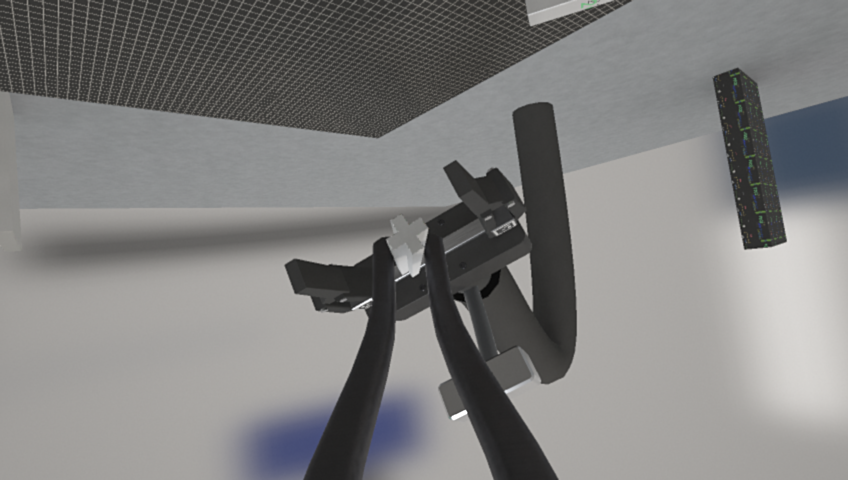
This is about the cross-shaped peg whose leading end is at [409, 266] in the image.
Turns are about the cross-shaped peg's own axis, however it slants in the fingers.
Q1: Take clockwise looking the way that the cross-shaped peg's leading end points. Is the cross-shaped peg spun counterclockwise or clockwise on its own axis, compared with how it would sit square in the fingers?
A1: Counterclockwise
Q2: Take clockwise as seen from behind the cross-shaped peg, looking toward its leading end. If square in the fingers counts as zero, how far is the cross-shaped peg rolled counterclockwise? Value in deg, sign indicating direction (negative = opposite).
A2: 29
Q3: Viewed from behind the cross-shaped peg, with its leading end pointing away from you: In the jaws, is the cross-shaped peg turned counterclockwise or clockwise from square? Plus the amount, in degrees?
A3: Counterclockwise, 29 deg
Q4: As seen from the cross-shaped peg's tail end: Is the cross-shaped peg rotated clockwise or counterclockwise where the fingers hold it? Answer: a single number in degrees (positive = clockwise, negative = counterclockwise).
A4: -29
